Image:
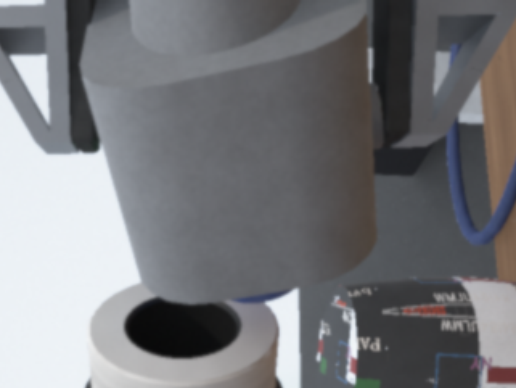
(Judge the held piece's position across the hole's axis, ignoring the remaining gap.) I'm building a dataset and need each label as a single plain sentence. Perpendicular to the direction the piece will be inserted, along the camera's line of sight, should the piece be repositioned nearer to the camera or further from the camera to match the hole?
It should be repositioned nearer to the camera.
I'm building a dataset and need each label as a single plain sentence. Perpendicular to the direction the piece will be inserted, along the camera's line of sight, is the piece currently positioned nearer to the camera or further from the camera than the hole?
It is positioned further from the camera.
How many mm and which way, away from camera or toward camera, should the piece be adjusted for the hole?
5.1 mm toward the camera.
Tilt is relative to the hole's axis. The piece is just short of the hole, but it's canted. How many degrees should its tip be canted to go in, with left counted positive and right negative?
+11°
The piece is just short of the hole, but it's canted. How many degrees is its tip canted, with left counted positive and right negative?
-11°
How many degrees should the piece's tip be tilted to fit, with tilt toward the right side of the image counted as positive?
-11°
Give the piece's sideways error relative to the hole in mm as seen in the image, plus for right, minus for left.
+9.6 mm
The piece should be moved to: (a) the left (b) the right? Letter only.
a
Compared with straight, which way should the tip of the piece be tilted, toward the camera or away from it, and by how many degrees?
Toward the camera, 5°
